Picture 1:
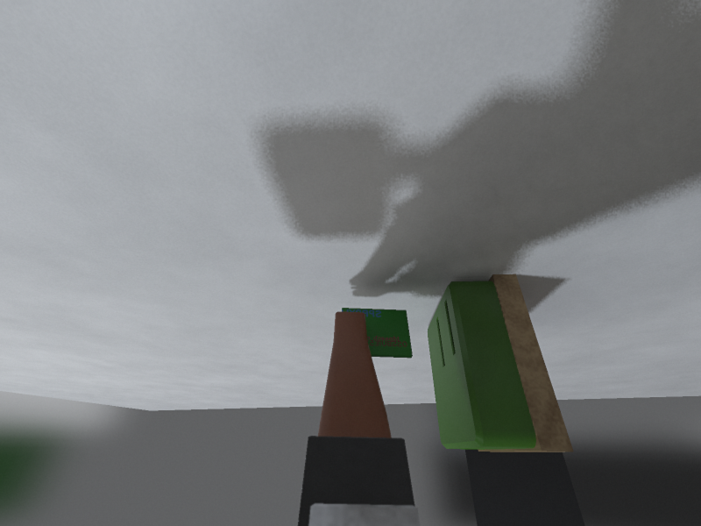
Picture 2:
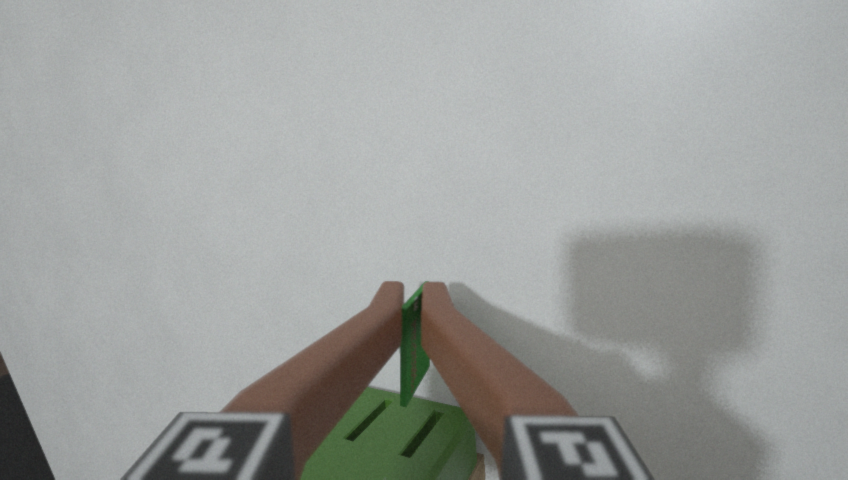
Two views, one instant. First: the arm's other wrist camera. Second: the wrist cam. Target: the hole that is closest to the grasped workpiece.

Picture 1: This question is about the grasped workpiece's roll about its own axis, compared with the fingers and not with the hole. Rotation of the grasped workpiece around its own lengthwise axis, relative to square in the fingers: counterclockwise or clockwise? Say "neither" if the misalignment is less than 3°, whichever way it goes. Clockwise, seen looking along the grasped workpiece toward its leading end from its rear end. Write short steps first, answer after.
Across its leading end, its midline runs from (406, 311) to (412, 357)
Square in the fingers, that would run from (404, 315) to (413, 352)
So it's rolled about 17° clockwise
Answer: clockwise

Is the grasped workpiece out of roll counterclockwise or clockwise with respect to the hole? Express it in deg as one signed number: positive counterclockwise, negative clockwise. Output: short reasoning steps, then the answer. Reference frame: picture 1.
Across its leading end, its midline runs from (406, 311) to (412, 357)
Matched to the hole, that would run from (406, 309) to (411, 358)
So it's rolled about 10° counterclockwise
Answer: 10

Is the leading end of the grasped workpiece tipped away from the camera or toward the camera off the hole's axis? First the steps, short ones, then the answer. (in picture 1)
If it were straight, the grasped workpiece would be seen about 83° from end-on
It's seen about 77° from end-on
Its rear end leans 83 - 77 = 6° toward the camera, so its leading end points away from the camera
Answer: away

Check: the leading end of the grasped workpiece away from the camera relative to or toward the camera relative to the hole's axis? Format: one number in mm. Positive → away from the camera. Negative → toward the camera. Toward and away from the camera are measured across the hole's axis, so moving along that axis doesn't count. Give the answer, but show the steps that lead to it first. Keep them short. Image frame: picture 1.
Picture 1: leading end at (408, 332), hole at (449, 326)
Picture 2: leading end at (416, 385), hole at (423, 431)
Let g be the gap along the axis, d the offset away from picture 1's camera, and s the offset downward in picture 1
s ≈ 3.0 mm
In picture 1 it looks 18.4 mm out along the axis: 0.97 g + 0.25 d = 18.4
In picture 2 it looks -1.1 mm across the axis (right is positive): -0.63 d - 0.78 s = -1.1
Solving: g = 19.5 mm, d = -2.0 mm
Answer: -2.0
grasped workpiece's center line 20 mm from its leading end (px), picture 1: (366, 331)
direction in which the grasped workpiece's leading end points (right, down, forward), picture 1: [1.00, 0.04, 0.03]
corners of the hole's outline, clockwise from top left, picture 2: (435, 409), (444, 411), (409, 456), (400, 454)
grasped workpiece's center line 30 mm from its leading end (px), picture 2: (416, 299)
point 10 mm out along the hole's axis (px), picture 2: (421, 405)
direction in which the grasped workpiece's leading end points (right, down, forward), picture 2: [-0.01, 0.97, 0.25]
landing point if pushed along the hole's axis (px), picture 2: (421, 438)
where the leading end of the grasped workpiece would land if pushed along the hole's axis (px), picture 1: (451, 332)
